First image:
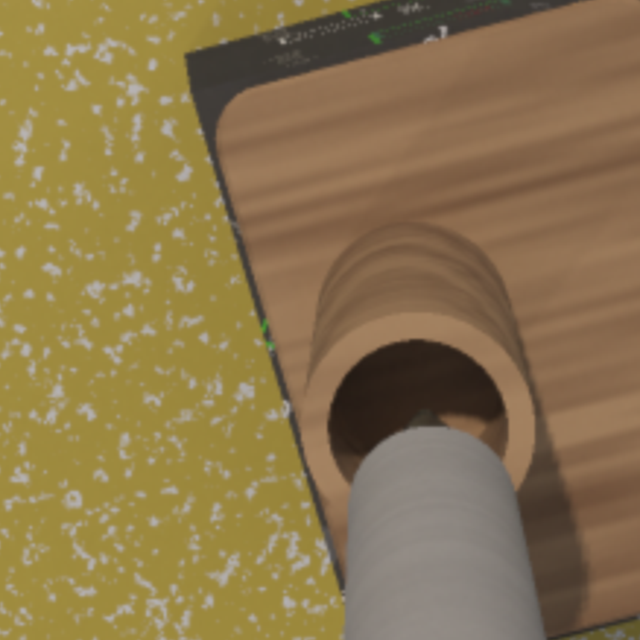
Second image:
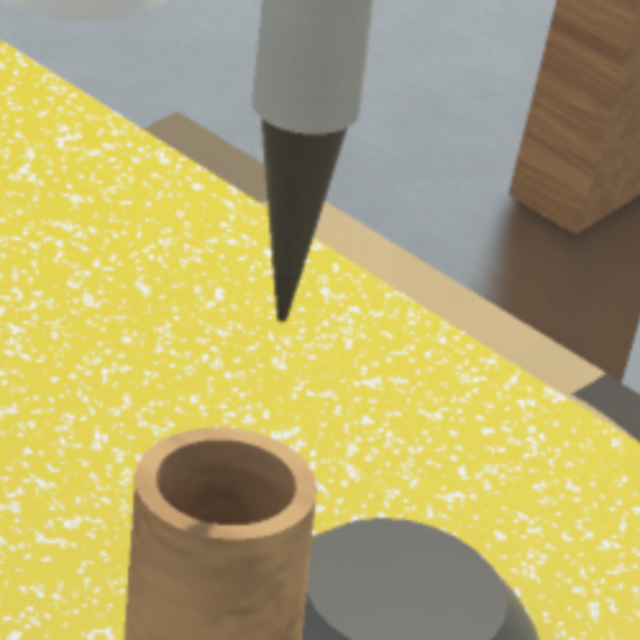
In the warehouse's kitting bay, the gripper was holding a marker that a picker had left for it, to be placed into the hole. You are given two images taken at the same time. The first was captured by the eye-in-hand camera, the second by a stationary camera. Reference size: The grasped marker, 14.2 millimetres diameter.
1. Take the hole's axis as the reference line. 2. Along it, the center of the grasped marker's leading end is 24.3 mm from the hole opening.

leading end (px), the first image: (424, 415)
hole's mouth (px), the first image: (418, 430)
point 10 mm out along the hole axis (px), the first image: (419, 454)
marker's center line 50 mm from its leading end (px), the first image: (437, 565)
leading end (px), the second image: (281, 319)
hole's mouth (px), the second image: (226, 481)
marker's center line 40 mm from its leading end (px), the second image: (310, 64)
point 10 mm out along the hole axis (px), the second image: (231, 423)
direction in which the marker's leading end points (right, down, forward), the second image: [-0.06, 0.87, 0.50]
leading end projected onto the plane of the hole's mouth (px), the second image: (268, 463)
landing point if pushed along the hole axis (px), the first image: (422, 359)

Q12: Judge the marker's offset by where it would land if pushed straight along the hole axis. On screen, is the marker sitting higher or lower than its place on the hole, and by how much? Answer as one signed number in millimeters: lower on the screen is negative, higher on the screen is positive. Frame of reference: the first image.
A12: +8 mm

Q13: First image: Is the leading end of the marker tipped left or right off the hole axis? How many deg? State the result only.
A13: 0°

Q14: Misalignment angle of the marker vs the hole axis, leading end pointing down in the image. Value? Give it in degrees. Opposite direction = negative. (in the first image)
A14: 1

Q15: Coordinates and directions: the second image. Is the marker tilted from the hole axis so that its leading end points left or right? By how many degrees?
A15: left, 1°
